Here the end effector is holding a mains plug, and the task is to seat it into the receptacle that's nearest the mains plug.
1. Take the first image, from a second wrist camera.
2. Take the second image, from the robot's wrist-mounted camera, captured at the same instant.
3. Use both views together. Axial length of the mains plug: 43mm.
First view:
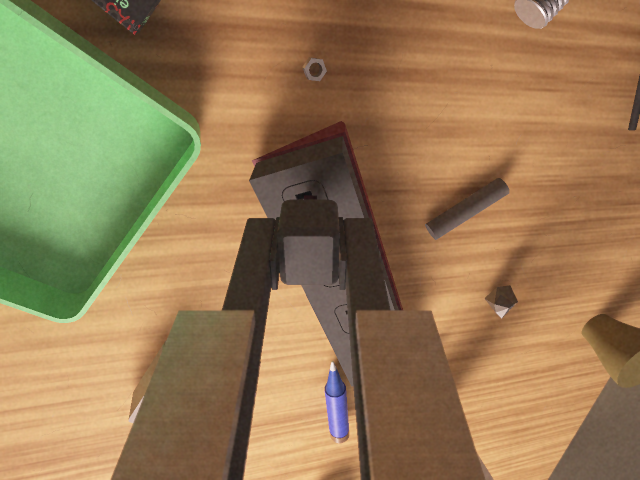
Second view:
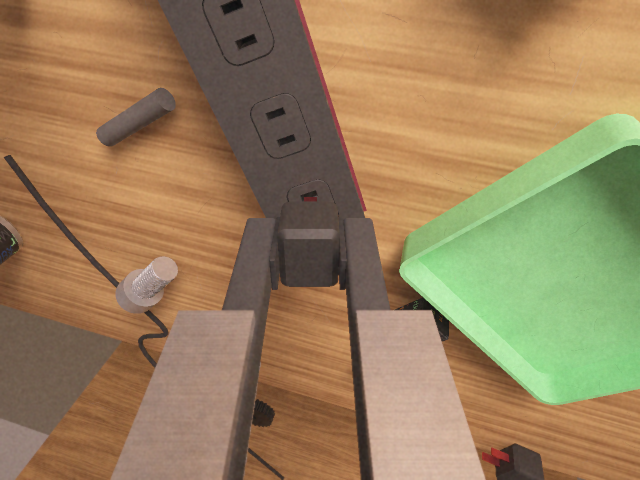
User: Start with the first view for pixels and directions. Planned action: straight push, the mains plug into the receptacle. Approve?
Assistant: Not yet. Swing the mains plug's back end 3° to the left, pivoting on its leading end. Turn it 19° anticlockwise, as seen from its back end. Move the mains plug 1.3 mm to the left and 0.6 mm further from the camera. Then guide it straight in.
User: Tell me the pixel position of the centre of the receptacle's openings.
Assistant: (308, 206)
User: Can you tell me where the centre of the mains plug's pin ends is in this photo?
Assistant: (310, 207)
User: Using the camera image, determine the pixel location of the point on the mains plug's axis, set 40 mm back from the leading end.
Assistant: (308, 256)
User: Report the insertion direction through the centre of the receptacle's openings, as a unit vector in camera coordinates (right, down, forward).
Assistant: [0.05, -0.59, 0.80]
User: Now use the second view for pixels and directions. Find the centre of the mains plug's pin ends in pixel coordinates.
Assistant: (310, 209)
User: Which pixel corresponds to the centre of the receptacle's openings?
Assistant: (313, 206)
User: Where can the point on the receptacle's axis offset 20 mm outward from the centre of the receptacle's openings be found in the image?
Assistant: (314, 227)
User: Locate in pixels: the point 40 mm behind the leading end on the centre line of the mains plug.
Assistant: (308, 258)
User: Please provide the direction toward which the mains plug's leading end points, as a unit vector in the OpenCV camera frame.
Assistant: [0.00, -0.58, 0.82]
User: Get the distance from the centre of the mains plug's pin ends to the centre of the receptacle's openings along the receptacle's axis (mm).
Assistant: 2.0 mm
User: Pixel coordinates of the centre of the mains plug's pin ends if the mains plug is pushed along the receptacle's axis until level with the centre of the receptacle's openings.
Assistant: (310, 207)
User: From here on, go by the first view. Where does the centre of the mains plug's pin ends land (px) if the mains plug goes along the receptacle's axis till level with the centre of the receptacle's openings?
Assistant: (311, 205)
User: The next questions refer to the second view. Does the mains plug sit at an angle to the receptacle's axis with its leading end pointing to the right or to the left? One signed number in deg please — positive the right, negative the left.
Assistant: 3
